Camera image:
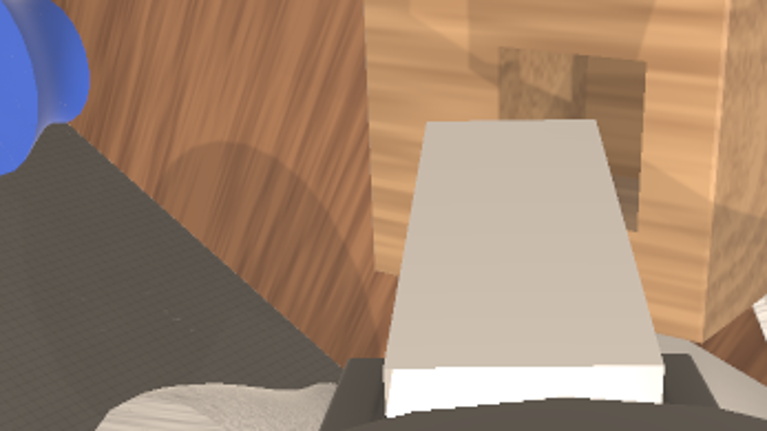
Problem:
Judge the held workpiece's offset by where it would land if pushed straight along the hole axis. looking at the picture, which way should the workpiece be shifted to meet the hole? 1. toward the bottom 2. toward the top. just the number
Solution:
2
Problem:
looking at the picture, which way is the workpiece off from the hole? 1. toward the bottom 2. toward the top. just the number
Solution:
1
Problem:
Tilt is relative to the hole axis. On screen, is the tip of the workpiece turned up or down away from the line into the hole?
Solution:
up
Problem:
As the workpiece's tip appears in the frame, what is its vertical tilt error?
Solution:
Tip tilted up
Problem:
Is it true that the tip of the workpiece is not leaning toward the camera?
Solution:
Yes
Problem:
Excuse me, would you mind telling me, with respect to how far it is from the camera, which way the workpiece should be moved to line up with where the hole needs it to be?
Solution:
Farther from the camera
